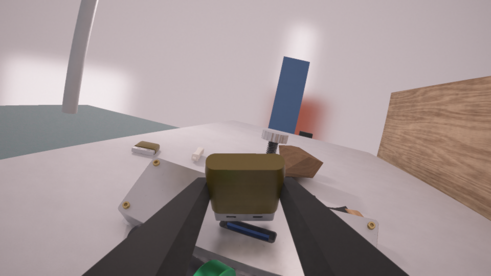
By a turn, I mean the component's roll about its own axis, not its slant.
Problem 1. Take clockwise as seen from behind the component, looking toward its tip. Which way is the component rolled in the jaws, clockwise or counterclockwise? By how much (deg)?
0 degrees

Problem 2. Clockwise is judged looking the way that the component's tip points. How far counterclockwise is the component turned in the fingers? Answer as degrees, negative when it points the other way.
0
